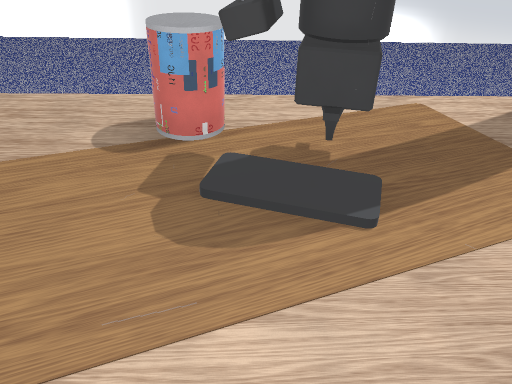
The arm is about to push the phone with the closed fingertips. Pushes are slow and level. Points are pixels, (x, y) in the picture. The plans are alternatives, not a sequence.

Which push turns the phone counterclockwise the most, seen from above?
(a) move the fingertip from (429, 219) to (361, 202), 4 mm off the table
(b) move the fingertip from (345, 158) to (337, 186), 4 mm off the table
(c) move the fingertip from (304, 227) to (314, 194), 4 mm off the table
(c)

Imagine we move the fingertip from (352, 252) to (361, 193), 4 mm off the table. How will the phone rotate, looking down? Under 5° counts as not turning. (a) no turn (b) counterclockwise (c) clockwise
b

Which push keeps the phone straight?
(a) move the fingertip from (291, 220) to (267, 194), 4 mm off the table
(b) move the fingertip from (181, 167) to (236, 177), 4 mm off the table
(b)

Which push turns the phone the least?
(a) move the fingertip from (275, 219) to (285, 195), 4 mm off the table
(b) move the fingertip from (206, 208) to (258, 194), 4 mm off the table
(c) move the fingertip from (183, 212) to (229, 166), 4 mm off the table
(a)
